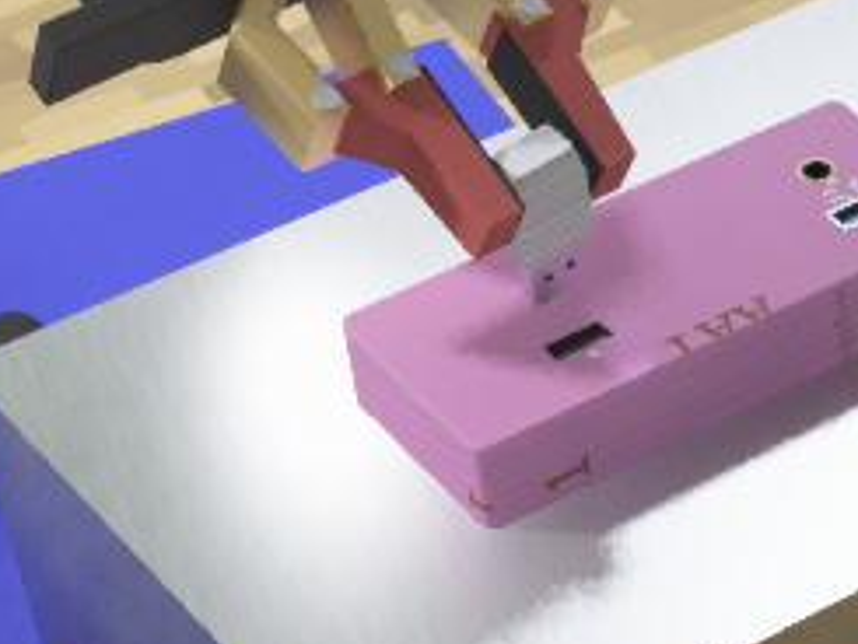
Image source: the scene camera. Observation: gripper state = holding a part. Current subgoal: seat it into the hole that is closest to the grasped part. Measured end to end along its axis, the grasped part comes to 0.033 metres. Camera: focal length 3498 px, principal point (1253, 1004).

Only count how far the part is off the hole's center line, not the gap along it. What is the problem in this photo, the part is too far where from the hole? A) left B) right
A
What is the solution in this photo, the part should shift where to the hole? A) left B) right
B
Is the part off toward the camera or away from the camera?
away from the camera
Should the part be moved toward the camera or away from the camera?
toward the camera
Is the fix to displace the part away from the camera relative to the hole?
No
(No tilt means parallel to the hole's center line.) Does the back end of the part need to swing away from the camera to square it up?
Yes
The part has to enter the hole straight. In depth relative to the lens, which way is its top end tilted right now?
Toward the lens
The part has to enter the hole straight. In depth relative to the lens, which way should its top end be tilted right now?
Away from the lens
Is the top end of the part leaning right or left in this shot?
Left.
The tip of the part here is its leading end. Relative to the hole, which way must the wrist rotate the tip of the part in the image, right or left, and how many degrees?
Left, 1.9 degrees
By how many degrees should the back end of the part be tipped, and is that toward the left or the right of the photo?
1.9°, toward the right.
